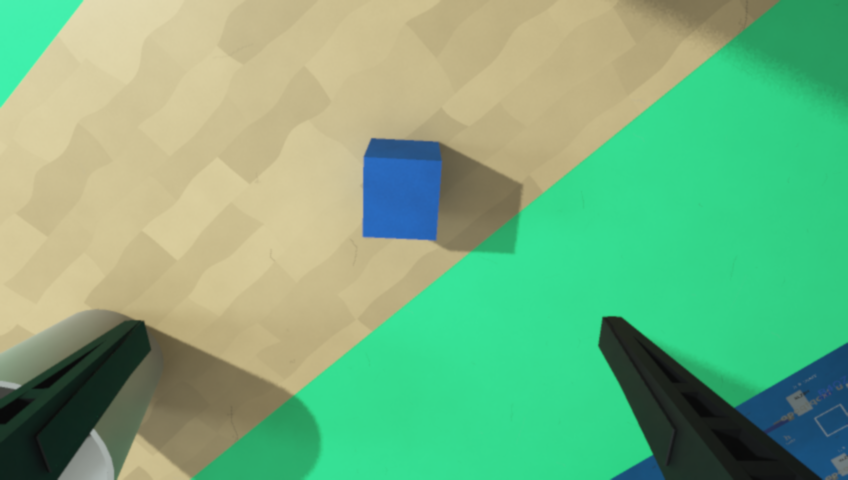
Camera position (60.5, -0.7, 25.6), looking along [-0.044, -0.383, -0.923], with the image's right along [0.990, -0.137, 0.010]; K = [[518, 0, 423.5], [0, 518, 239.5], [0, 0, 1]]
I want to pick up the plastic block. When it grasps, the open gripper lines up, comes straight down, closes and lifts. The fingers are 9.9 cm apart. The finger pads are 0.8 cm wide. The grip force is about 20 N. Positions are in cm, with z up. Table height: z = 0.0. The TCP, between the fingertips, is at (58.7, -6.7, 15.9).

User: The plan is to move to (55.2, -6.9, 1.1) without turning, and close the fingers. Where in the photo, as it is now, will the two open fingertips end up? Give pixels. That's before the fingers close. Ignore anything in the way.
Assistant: (226, 177) and (429, 176)

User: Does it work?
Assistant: No

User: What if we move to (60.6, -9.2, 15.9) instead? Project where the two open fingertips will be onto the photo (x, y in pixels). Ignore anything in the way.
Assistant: (264, 413) and (683, 409)

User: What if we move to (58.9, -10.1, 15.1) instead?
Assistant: (214, 426) and (597, 423)
